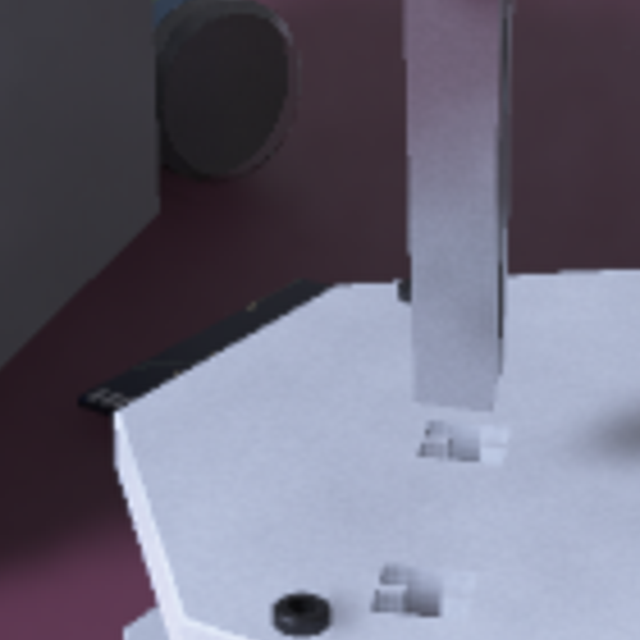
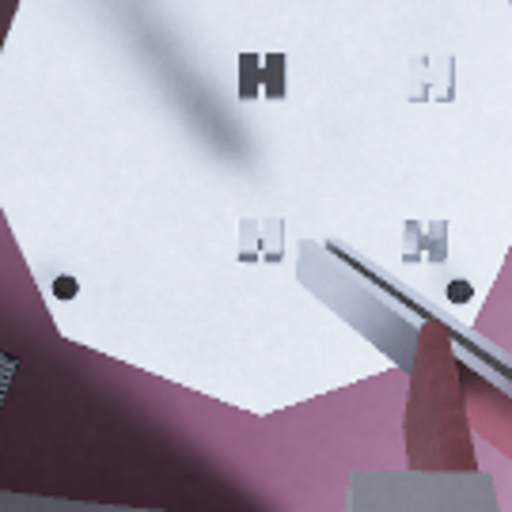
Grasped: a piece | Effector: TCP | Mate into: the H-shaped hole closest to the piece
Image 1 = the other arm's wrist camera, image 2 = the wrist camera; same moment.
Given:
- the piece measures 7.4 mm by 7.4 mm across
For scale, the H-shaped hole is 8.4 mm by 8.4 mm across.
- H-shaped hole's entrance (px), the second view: [260, 240]
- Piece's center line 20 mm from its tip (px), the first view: [460, 215]
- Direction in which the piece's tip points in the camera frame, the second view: [-0.32, -0.19, 0.93]
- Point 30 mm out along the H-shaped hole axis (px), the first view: [479, 152]
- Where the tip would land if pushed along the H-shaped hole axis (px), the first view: [455, 485]

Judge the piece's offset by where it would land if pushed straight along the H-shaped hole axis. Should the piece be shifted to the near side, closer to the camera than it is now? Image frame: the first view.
No

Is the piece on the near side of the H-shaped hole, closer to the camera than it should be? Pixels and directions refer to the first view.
Yes

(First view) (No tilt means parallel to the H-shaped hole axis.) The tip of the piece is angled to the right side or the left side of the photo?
It is angled to the right side.

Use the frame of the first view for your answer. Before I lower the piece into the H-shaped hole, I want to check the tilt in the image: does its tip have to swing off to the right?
No
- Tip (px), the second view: [315, 258]
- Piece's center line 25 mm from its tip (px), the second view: [377, 305]
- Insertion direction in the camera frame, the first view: [-0.08, 0.86, 0.50]
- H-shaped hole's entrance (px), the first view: [465, 441]

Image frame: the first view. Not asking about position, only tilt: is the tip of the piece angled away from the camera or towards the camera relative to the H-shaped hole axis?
Away

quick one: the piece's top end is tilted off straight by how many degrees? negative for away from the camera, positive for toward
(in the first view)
+19°
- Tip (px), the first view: [460, 382]
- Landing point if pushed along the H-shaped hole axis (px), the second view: [313, 240]
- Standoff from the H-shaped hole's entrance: 10.8 mm

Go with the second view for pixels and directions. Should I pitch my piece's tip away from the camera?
Yes.

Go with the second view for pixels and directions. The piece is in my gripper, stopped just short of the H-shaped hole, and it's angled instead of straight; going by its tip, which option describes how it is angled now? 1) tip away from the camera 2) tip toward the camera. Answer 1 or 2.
2

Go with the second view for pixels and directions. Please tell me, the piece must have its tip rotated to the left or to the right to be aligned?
To the right.

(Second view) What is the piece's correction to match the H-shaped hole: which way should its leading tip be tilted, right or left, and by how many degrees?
Right, 19 degrees
